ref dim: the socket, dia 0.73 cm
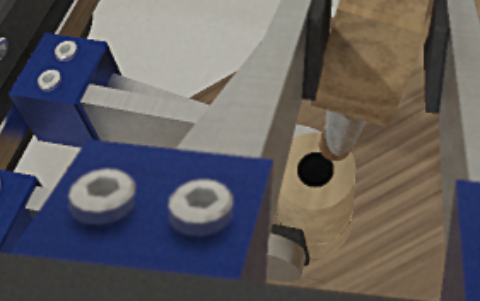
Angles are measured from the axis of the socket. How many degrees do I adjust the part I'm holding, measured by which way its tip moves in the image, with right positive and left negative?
8.1°
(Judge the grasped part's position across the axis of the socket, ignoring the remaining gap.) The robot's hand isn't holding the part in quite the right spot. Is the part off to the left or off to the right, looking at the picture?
It's off to the right.
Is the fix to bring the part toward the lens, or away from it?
Toward the lens, 2.4 mm.
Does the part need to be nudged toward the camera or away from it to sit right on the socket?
Toward it
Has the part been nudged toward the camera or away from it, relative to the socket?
Away from it
